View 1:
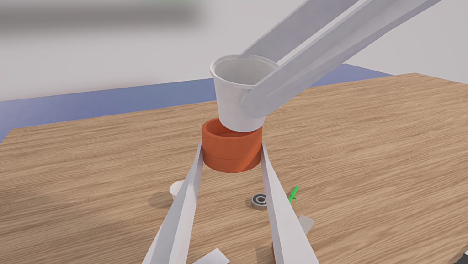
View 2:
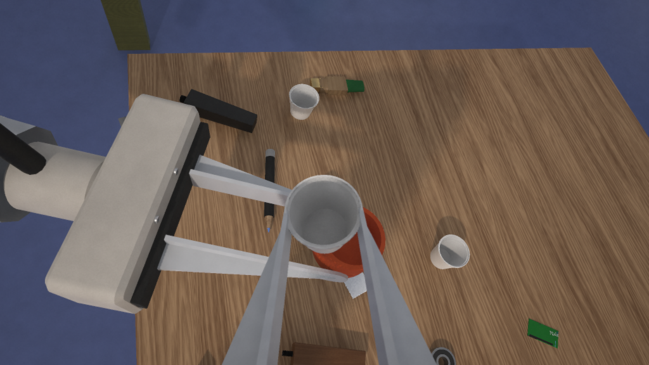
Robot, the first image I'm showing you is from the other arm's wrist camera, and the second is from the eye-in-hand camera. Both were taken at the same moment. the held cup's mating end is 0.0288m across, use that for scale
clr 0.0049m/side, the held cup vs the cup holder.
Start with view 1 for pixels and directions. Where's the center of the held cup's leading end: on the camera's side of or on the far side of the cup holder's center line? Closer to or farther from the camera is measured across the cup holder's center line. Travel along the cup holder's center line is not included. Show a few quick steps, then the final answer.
View 1: leading end at (241, 118), cup holder at (231, 126)
View 2: leading end at (324, 230), cup holder at (353, 235)
Let g be the gap along the axis, d the offset away from view 1's camera, and s the offset to the right in view 1
s ≈ 6.7 mm
In view 1 it looks 5.3 mm out along the axis: 0.93 g + 0.38 d - 0.01 s = 5.3
In view 2 it looks -14.4 mm across the axis (down is positive): 0.82 d + 0.58 s = -14.4
Solving: g = 14.9 mm, d = -22.3 mm
Answer: Camera's side
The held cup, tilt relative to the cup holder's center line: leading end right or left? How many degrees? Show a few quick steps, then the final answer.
Leading end at (241, 118)
30 mm back along its center line: (245, 75)
If it were straight, that would be at (242, 71)
The difference has a component of 3.0 px right
At about 1.7 px/mm, that's 3.0 / 1.7 = 1.8 mm
Its tail end leans asin(1.8 / 30) = 3° that way, so its leading end points left
Answer: Left, 3°
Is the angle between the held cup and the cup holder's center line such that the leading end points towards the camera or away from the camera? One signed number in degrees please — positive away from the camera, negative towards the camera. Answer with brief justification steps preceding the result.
If it were straight, the held cup would be seen about 70° from end-on
It's seen about 55° from end-on
Its tail end leans 70 - 55 = 15° towards the camera, so its leading end points away from the camera
Answer: 15
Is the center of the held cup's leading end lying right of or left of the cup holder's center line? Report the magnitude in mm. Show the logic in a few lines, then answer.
Leading end at (241, 118), cup holder at (231, 126)
Gap along the axis ≈ 14.8 mm
Pushed straight in, it lands at (241, 139)
Its miss has a component of 9.6 px right
Scale that way ≈ 1.43 px/mm
Offset = 9.6 / 1.43 = 6.7 mm
Answer: Right, 6.7 mm
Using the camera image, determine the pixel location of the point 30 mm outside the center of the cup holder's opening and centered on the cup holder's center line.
(231, 86)
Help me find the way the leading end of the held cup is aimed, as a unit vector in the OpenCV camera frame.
[-0.06, 0.79, 0.61]
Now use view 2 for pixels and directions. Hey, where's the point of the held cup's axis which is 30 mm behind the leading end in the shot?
(323, 213)
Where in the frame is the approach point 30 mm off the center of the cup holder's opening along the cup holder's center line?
(369, 220)
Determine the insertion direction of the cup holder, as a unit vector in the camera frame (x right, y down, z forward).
[-0.24, 0.41, 0.88]
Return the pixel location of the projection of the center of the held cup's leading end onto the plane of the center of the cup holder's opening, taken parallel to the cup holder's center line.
(319, 237)
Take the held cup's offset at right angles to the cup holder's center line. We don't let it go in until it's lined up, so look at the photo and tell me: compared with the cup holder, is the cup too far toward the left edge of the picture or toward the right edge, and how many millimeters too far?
Toward the left edge, 23.2 mm
